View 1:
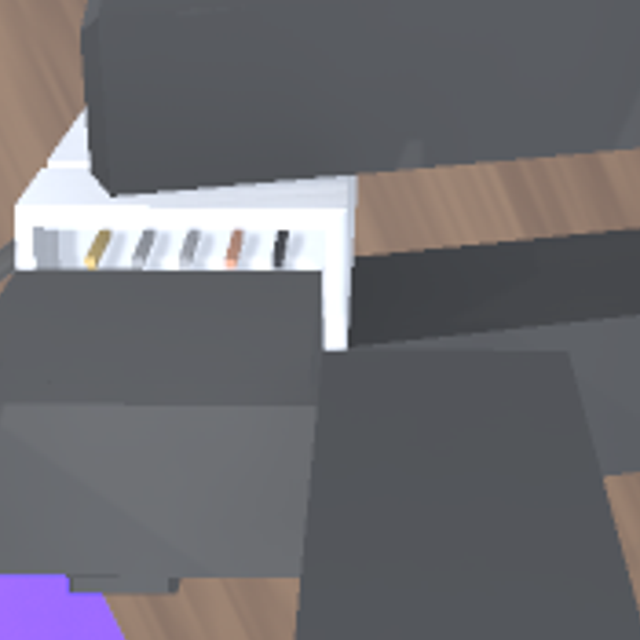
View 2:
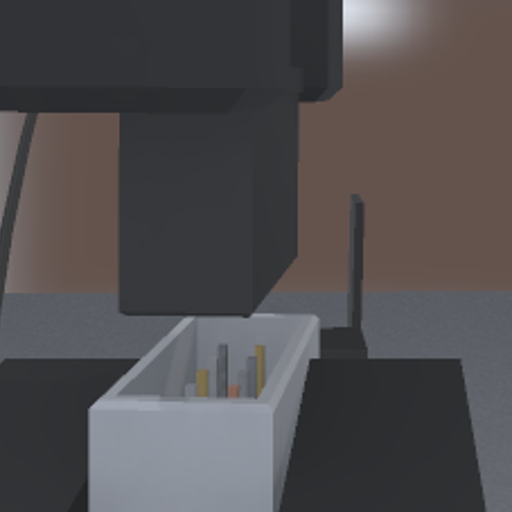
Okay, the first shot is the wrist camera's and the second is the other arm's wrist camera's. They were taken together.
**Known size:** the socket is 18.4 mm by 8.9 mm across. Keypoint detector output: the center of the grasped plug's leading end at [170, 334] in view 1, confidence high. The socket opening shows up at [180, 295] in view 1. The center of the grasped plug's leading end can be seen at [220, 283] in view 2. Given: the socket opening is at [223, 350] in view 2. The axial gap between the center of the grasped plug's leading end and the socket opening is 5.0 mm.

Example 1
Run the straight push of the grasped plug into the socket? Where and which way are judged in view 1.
Yes. It's lined up and straight, so slide it straight in.

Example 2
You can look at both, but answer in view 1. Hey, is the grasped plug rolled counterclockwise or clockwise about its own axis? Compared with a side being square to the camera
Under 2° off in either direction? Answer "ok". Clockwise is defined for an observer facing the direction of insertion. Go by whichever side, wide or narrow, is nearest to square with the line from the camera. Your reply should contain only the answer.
counterclockwise

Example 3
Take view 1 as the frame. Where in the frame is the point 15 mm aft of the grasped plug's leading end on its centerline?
[122, 479]

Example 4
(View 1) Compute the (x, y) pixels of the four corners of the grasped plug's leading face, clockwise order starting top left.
[17, 266], [321, 269], [321, 402], [22, 399]

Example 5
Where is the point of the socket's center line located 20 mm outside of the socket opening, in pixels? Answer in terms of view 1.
[119, 476]

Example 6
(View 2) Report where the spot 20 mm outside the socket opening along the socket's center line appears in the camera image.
[224, 78]

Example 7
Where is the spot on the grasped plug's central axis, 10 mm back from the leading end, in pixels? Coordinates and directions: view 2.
[221, 147]

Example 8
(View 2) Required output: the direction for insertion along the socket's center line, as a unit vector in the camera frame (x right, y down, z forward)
[-0.01, 1.00, 0.01]

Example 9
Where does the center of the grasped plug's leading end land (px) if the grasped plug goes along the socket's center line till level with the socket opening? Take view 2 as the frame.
[220, 351]

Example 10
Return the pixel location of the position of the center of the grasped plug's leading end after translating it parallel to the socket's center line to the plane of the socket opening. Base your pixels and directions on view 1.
[182, 298]
